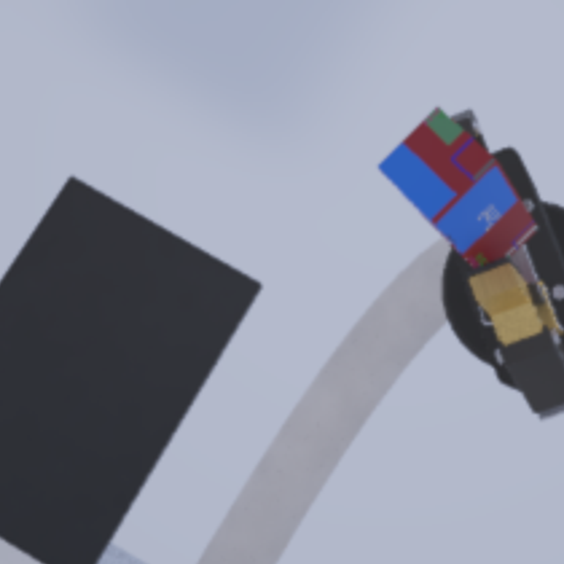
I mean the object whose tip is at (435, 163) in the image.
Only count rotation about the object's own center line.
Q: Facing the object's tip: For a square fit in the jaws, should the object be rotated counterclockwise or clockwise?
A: clockwise
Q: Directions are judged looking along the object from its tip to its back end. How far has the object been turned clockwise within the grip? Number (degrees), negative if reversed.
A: -24.7
